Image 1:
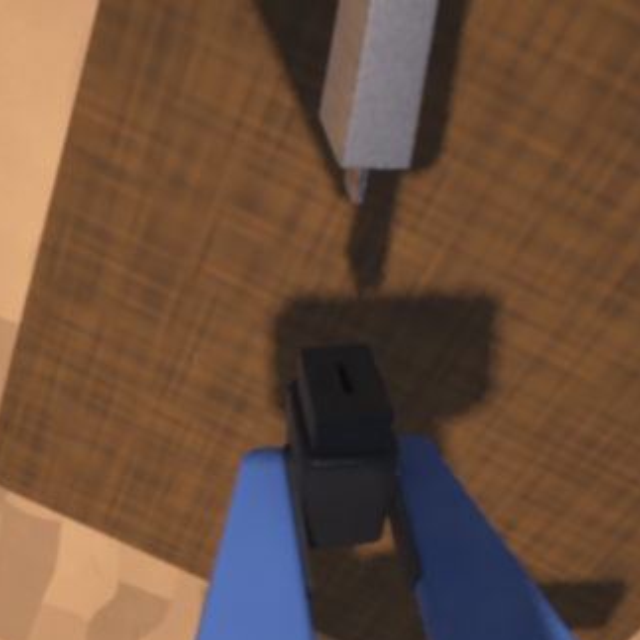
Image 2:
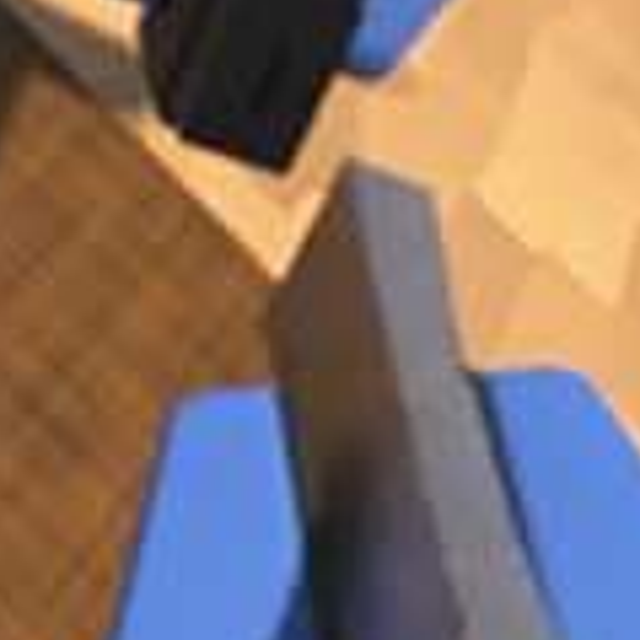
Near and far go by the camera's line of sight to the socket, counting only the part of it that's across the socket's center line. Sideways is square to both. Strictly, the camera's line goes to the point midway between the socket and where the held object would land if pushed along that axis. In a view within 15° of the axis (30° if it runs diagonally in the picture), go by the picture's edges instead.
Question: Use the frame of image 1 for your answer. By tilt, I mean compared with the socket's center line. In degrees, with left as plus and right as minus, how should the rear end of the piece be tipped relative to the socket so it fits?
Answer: +5°
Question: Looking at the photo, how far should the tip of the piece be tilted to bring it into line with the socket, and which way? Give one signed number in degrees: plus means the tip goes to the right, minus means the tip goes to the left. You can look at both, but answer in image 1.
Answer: 5°
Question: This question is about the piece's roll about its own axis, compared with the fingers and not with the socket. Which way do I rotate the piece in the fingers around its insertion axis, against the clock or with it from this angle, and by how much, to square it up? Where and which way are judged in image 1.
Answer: Against the clock, 25°
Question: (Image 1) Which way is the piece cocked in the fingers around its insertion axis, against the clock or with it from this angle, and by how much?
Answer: With the clock, 25°
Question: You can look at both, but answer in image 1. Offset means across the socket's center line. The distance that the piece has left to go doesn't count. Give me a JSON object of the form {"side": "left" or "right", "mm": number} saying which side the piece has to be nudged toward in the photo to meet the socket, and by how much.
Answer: {"side": "right", "mm": 1}
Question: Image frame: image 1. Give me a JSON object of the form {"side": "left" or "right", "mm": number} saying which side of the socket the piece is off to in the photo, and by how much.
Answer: {"side": "left", "mm": 1}
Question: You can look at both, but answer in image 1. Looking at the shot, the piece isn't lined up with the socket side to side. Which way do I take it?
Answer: Right
